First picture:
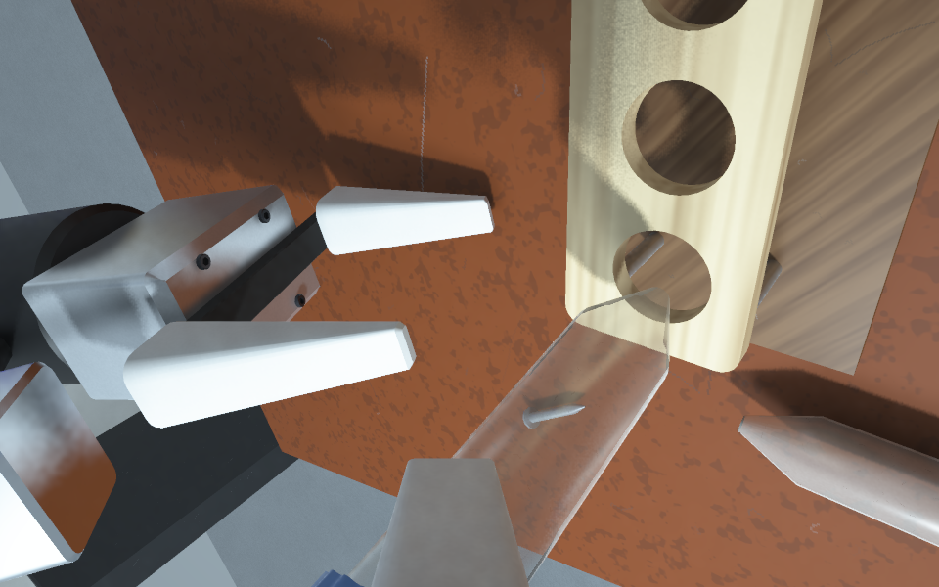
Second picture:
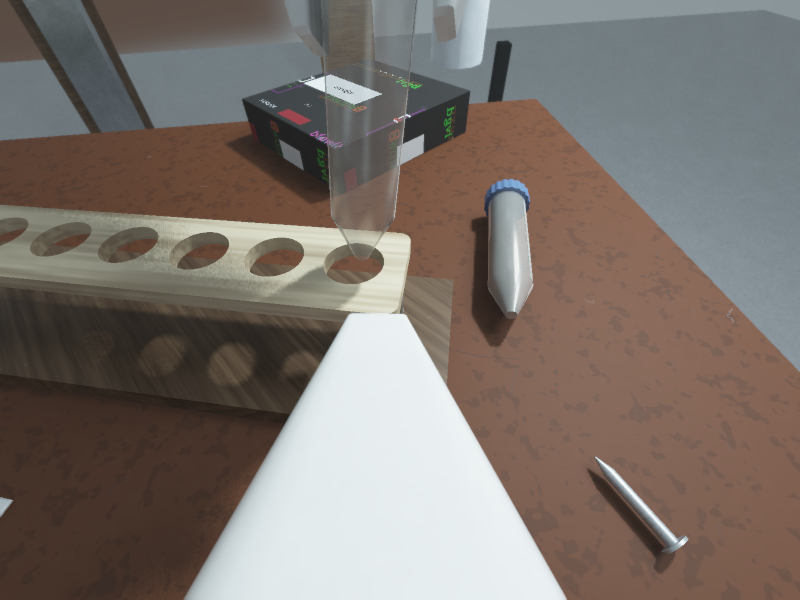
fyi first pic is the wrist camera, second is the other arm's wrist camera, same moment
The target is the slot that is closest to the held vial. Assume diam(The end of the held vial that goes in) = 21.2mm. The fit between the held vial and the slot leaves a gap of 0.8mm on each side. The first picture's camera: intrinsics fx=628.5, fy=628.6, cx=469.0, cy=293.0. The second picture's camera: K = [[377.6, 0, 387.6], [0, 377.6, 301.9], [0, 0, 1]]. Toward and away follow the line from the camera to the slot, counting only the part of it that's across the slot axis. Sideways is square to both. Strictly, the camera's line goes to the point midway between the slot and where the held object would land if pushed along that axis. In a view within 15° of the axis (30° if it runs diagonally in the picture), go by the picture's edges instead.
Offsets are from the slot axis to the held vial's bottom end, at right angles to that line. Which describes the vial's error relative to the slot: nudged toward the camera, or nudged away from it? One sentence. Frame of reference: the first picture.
It's nudged away from the camera.
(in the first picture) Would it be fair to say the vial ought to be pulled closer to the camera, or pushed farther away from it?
pulled
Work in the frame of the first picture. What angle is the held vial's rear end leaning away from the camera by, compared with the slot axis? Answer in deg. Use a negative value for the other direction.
5
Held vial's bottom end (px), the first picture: [658, 297]
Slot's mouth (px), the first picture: [659, 278]
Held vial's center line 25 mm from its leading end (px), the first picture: [604, 366]
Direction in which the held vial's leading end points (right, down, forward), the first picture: [0.60, -0.54, 0.59]
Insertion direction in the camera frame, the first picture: [0.61, -0.45, 0.65]
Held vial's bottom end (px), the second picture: [361, 255]
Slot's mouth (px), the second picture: [353, 262]
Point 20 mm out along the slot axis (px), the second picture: [347, 217]
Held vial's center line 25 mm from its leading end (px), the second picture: [363, 196]
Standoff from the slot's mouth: 2.8 mm
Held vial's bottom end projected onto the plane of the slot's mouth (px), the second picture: [362, 261]
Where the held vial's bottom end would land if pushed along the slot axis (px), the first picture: [663, 291]
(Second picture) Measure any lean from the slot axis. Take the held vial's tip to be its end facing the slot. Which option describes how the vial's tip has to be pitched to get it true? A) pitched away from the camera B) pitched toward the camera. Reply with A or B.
B
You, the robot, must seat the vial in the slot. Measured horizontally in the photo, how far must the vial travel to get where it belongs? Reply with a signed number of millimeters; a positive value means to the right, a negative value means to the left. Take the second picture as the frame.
-3.2 mm
